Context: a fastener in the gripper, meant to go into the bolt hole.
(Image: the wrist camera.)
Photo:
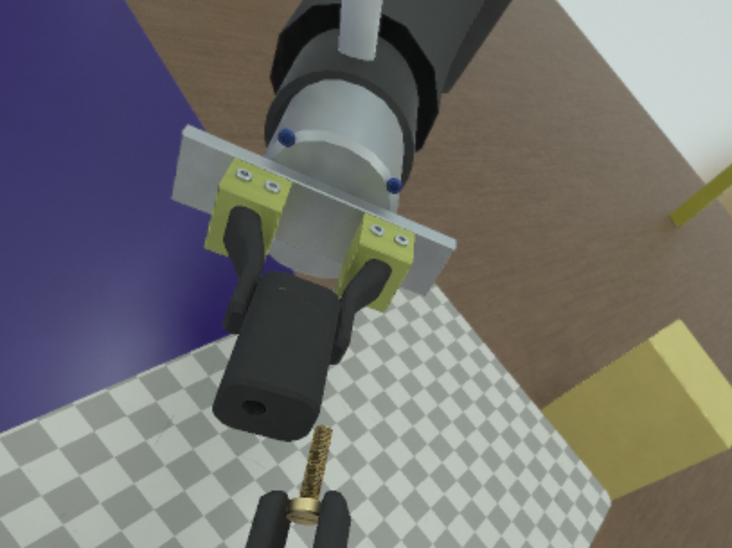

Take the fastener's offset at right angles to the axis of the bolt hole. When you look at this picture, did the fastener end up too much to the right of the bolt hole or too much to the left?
right

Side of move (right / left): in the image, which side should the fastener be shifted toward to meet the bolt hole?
Left

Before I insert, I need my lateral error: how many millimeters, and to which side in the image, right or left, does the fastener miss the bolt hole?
15.2 mm, right

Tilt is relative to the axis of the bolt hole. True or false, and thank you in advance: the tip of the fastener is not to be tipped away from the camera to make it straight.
False

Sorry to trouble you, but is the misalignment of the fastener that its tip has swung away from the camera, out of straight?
No
